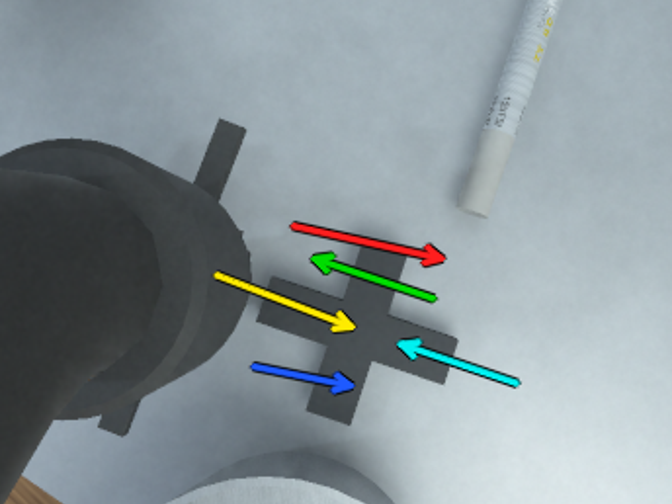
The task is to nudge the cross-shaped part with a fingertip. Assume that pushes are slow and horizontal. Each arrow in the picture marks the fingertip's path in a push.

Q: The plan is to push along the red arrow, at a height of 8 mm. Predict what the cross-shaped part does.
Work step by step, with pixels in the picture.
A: The push goes from [293, 226] to [441, 258].
In the picture, it goes mostly right.
The center of mass is at [357, 329].
The push's line passes above the center of mass.
Pushing right, above the center of mass, turns it clockwise.
Answer: It slides, and turns clockwise by about 45° (seen from above).
